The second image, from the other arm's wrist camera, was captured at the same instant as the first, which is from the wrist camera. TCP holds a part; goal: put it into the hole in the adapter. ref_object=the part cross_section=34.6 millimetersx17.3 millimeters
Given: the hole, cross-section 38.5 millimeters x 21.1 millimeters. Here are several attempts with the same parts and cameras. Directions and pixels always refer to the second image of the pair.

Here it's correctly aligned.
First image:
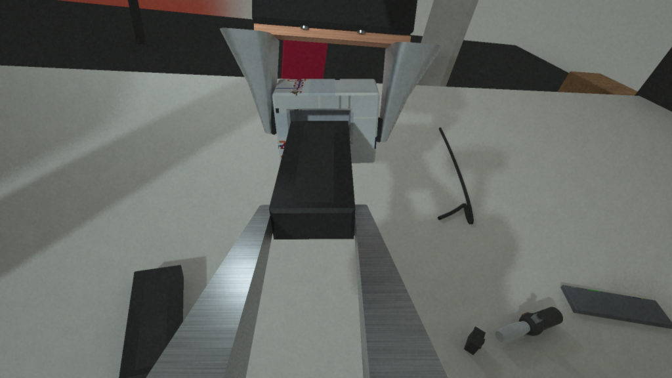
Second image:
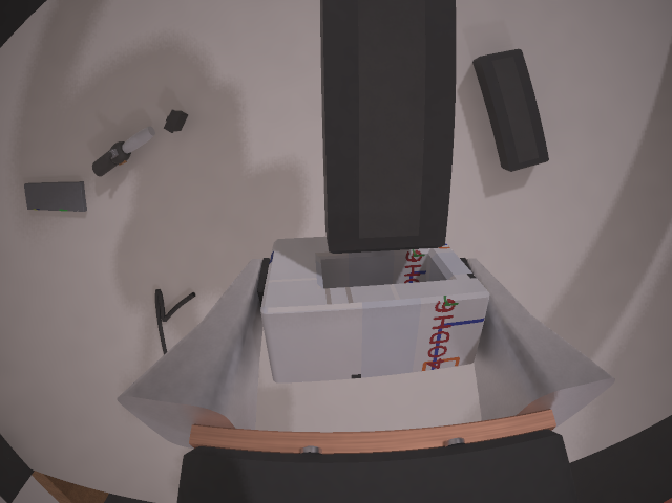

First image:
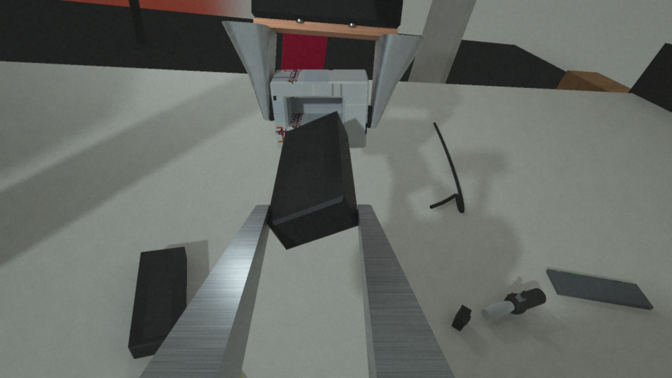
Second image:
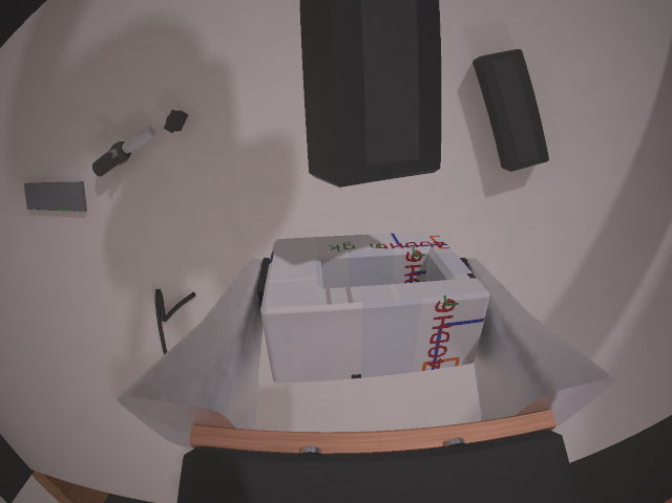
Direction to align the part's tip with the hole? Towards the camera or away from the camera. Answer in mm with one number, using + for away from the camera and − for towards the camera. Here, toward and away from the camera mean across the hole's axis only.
0.5
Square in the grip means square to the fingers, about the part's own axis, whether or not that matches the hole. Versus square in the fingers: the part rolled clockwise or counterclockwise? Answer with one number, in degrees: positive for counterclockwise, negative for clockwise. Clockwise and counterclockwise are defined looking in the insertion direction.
23
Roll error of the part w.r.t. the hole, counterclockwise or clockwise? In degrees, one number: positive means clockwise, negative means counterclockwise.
-23
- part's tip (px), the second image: (376, 174)
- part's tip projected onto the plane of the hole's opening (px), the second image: (374, 265)

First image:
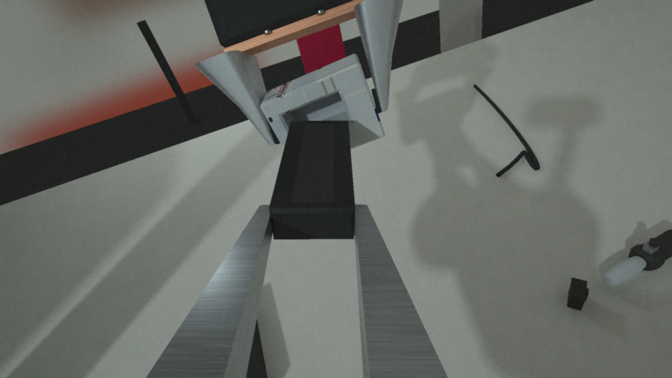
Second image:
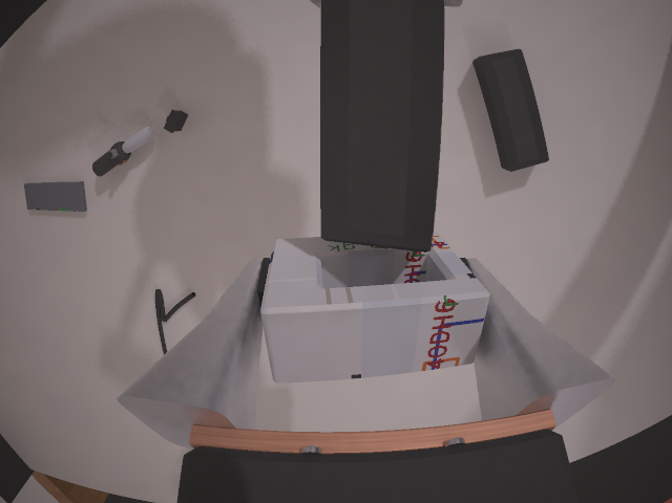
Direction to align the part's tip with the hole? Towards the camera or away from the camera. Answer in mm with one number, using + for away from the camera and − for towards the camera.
-6.3
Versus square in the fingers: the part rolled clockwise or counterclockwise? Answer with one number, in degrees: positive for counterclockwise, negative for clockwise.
0
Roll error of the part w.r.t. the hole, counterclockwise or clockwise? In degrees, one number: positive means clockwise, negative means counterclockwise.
22
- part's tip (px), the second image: (379, 238)
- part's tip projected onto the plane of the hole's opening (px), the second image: (378, 256)

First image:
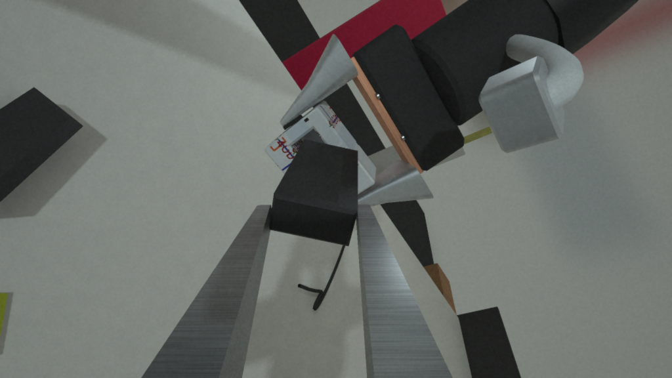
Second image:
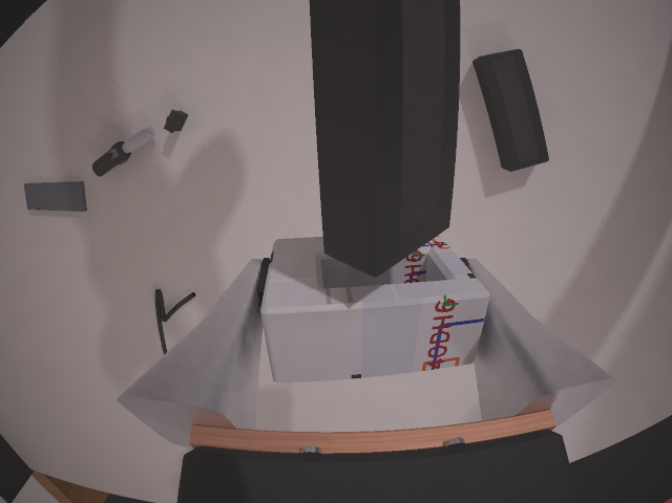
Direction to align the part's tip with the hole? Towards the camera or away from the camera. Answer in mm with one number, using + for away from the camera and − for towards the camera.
11.3
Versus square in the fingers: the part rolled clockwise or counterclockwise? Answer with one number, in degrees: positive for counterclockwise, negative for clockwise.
-12
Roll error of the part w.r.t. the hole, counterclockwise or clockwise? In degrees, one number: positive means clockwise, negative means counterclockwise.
-40
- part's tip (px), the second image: (391, 243)
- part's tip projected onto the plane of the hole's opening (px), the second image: (389, 283)
